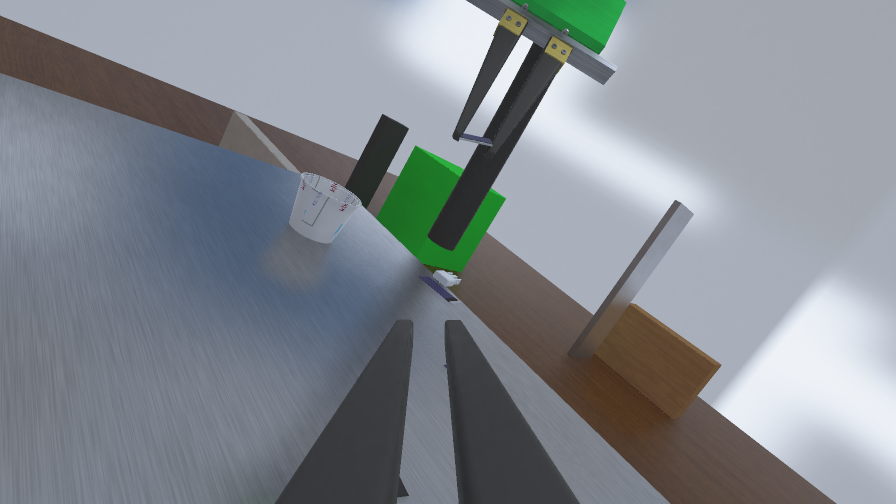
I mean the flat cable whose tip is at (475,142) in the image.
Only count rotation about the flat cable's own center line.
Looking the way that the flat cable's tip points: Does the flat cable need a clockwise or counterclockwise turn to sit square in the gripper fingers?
counterclockwise
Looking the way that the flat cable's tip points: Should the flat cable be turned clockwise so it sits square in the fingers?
no
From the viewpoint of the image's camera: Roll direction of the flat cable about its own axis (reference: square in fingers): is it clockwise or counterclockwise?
counterclockwise
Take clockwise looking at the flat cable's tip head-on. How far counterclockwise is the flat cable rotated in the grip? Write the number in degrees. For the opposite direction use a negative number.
17.8
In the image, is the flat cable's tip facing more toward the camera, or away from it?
toward
